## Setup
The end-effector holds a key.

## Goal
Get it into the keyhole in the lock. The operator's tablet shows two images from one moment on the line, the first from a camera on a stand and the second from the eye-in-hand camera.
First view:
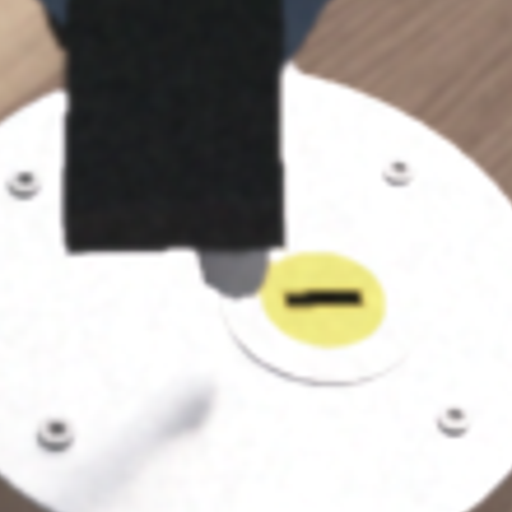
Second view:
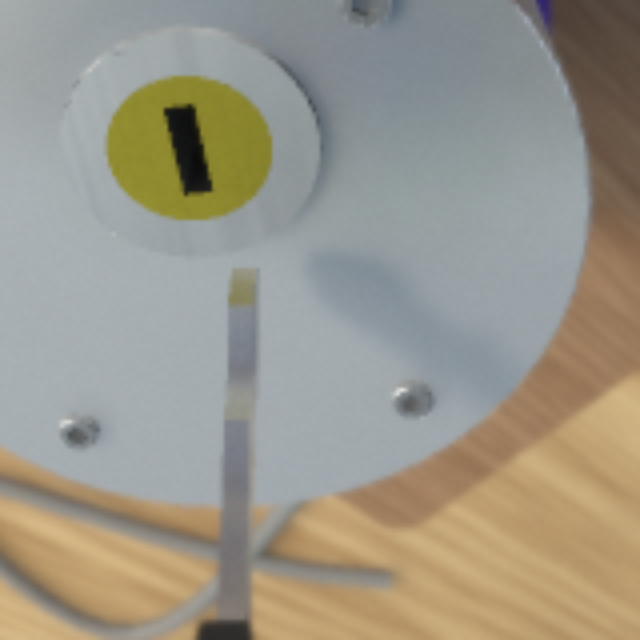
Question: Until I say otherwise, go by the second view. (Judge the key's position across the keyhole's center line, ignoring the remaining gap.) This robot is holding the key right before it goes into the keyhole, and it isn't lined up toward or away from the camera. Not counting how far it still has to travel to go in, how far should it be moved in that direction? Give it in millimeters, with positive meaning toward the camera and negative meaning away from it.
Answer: +8.0 mm
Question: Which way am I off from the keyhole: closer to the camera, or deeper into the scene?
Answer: Deeper into the scene.
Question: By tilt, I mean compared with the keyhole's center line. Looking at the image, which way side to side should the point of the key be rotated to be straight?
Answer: Right
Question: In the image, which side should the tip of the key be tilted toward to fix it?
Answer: Right
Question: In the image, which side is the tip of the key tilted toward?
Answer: Left
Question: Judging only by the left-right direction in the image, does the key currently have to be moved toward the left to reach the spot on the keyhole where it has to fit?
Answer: Yes
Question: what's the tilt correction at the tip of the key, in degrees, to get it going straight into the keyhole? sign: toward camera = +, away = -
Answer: -14°
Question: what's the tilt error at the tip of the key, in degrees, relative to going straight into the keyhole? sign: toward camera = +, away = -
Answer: +14°
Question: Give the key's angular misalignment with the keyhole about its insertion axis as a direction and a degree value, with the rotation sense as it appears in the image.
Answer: clockwise 8 deg
